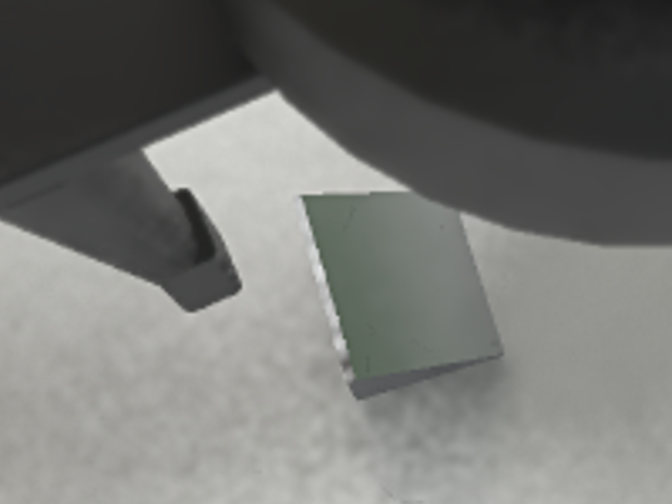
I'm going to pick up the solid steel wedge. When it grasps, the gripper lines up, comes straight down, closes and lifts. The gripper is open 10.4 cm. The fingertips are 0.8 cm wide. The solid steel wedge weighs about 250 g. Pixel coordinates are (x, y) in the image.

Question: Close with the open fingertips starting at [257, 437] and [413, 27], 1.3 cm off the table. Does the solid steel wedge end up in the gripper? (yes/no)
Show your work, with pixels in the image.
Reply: Way in: clear.
The fingers overlap it by 2.5 cm from their tips.
They meet a corner or a slope.
That's too steep for friction to hold.
Answer: no
